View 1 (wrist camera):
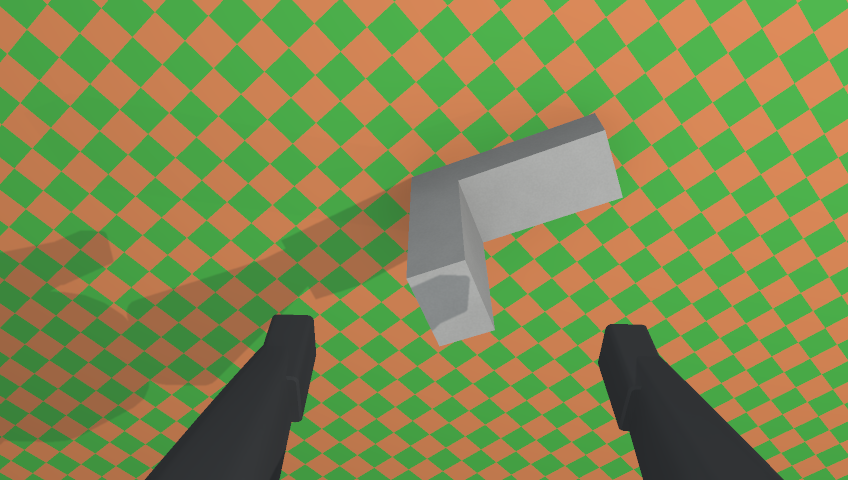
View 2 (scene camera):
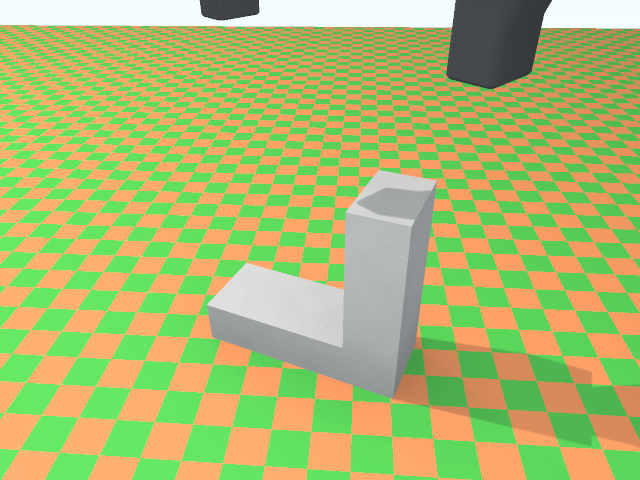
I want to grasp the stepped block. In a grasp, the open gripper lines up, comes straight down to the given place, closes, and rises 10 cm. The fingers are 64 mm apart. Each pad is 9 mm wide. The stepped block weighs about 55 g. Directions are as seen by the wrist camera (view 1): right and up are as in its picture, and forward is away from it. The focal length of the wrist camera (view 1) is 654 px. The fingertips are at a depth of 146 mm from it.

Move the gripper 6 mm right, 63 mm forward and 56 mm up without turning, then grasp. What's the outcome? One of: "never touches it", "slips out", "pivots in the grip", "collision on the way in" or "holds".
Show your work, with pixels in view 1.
Open fingertips: (366, 130) and (566, 136)
Their height above the table: 33 mm
Way in: clear.
Between the pads: nothing. They close 20 mm to the side of it.
Answer: never touches it

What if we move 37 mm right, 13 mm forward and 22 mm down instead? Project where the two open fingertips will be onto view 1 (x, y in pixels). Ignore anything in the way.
(476, 419) and (739, 426)

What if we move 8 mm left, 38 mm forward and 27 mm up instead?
(311, 219) and (537, 226)

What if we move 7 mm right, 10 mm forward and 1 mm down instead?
(351, 333) and (618, 340)

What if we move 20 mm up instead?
(315, 245) and (601, 254)
